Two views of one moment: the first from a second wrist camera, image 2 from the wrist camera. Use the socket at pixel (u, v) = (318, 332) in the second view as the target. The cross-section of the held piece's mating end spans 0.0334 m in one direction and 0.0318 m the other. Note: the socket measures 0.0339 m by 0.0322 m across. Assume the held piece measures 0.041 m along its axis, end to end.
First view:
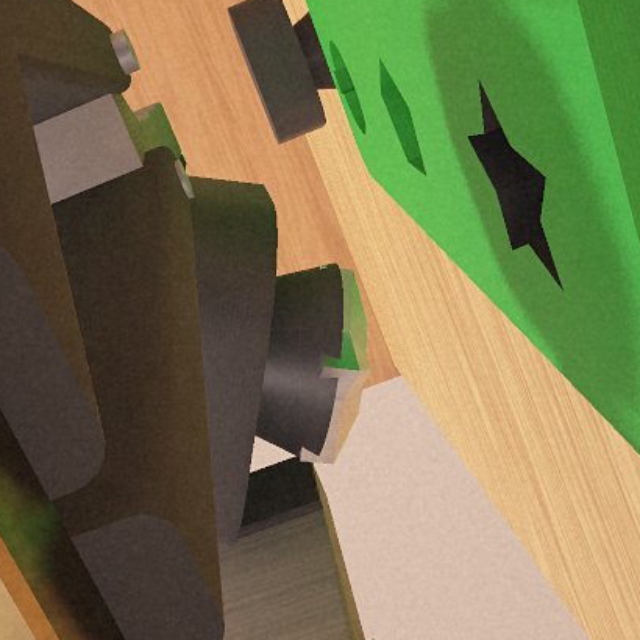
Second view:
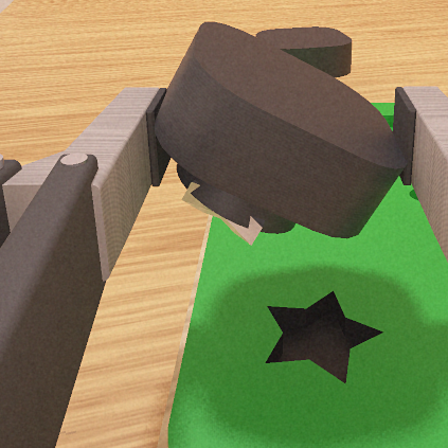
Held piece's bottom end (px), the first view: [359, 366]
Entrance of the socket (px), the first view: [511, 187]
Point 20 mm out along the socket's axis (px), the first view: [387, 235]
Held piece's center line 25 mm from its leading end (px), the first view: [220, 351]
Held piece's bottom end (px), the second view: [226, 211]
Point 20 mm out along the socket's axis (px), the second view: [320, 270]
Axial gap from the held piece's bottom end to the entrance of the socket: 31.1 mm
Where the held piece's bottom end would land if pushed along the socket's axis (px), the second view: [229, 305]
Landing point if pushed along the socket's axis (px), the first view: [528, 304]

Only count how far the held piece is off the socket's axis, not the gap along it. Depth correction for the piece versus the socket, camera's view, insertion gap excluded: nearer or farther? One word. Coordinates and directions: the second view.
nearer

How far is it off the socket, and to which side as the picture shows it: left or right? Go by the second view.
24.9 mm to the left

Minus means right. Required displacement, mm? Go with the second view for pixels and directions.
-24.9 mm

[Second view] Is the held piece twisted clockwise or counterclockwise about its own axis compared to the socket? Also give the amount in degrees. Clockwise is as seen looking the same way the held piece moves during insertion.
Counterclockwise, 4°

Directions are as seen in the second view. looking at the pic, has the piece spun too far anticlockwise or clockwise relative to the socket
anticlockwise

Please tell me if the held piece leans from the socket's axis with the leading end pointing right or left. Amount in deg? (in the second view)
Left, 29°

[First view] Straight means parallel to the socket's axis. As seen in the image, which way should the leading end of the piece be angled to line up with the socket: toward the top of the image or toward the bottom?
top

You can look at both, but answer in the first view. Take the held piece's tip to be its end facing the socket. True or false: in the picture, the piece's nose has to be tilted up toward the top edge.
True
